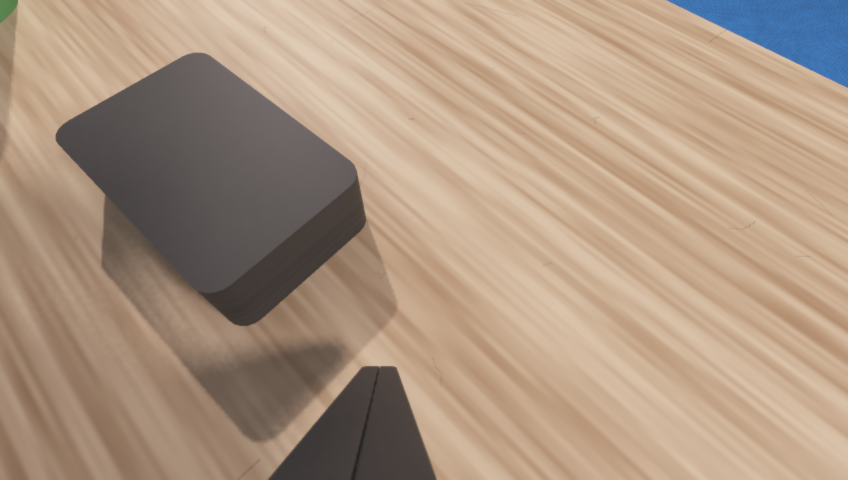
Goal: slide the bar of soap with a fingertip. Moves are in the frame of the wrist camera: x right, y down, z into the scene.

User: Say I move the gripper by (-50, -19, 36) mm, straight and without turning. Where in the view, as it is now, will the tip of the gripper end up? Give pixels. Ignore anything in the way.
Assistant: (234, 278)

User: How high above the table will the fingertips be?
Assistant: -2 mm

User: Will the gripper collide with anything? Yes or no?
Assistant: Yes

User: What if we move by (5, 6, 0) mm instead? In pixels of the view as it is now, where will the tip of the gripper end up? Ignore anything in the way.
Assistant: (401, 399)

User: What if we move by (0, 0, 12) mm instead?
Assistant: (386, 359)

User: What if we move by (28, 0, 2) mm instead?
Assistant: (496, 371)

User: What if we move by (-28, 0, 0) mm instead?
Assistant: (263, 373)

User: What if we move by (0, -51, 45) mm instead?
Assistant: (393, 183)
